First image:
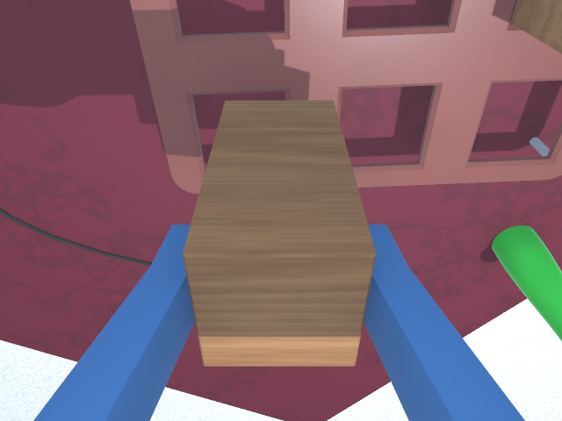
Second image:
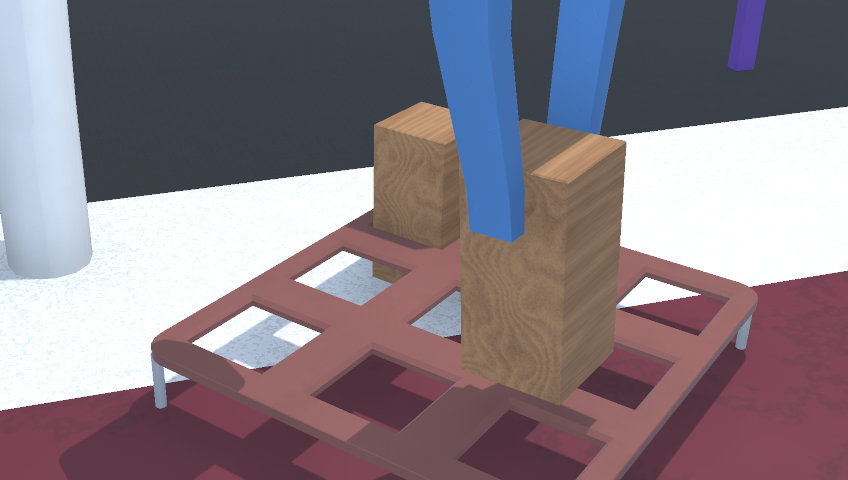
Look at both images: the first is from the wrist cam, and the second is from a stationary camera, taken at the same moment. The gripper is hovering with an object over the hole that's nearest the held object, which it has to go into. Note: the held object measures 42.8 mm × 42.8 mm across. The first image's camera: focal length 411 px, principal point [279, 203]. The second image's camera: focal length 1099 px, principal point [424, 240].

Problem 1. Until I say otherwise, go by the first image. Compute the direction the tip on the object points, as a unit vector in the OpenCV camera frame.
[0.00, -0.59, 0.81]
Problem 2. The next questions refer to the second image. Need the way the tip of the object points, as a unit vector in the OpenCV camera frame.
[0.03, 0.89, 0.46]
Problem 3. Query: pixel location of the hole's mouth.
[531, 446]
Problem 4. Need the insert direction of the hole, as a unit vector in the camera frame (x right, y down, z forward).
[-0.03, 0.89, 0.46]
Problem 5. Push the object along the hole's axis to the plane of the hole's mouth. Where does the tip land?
[533, 416]
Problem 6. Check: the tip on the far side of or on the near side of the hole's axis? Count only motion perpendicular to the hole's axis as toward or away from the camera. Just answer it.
far side
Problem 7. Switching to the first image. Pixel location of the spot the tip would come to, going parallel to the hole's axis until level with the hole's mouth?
[277, 119]
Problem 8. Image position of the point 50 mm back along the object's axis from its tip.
[279, 220]
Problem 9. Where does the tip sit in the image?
[279, 148]
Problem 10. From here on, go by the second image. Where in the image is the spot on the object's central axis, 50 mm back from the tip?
[541, 247]
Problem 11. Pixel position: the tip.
[538, 361]
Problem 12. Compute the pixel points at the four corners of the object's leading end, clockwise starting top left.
[463, 370], [519, 322], [611, 352], [559, 405]
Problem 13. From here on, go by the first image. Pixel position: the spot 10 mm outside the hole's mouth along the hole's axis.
[241, 147]
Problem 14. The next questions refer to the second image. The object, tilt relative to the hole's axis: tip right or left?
right
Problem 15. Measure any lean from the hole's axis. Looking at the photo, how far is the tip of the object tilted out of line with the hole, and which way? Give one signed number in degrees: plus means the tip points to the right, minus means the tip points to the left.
3°
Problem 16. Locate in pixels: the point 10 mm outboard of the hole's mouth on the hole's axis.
[533, 425]
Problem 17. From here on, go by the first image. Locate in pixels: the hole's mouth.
[242, 137]
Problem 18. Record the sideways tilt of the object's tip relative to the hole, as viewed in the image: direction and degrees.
Right, 2°
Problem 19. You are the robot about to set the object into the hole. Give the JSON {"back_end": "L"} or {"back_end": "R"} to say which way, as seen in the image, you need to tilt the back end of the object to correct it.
{"back_end": "R"}
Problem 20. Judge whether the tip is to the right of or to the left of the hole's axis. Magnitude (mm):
right, 16.8 mm
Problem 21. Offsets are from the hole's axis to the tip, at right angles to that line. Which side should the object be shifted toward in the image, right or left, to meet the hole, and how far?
Left, 16.8 mm
